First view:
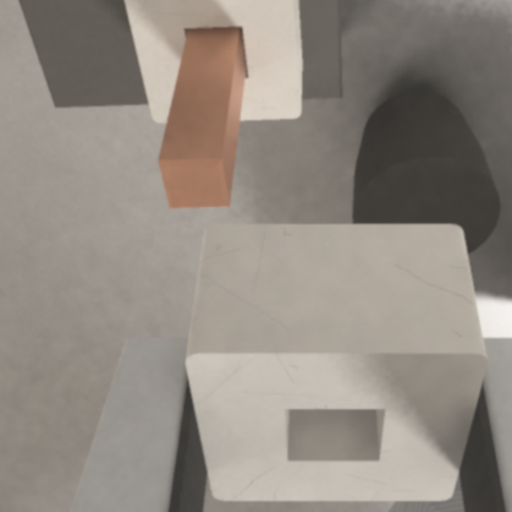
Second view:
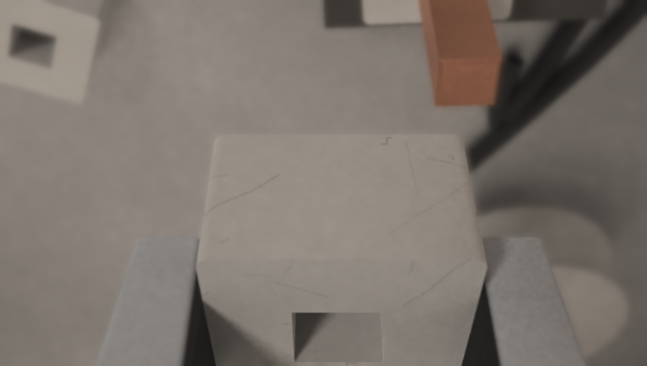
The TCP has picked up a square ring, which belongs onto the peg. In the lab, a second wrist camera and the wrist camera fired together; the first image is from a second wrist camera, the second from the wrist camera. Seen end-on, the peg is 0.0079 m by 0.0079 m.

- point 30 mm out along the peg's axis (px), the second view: (507, 274)
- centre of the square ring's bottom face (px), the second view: (337, 214)
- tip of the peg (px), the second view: (468, 85)
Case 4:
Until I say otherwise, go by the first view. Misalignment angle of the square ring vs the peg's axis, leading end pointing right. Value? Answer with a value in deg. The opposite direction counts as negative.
0
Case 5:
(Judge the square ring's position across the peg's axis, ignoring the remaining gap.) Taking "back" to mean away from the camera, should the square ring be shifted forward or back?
back
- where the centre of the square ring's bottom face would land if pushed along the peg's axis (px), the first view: (329, 181)
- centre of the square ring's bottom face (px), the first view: (332, 308)
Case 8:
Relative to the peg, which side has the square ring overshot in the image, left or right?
Right
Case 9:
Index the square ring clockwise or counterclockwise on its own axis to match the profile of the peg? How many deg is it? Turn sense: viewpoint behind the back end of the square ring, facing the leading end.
counterclockwise, 2°
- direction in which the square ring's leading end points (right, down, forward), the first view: [0.00, -0.73, 0.69]
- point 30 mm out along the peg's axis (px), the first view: (161, 381)
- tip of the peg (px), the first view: (194, 187)
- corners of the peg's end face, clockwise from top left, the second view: (444, 65), (497, 64), (491, 104), (440, 106)
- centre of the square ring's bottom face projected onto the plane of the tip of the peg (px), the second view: (335, 91)
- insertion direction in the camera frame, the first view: [0.00, -0.73, 0.69]
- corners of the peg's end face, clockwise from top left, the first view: (163, 167), (217, 165), (224, 206), (172, 208)
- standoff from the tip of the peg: 21.2 mm
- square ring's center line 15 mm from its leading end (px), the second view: (339, 332)
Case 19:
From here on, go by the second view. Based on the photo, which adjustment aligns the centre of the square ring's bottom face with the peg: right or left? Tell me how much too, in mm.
right, 17.0 mm
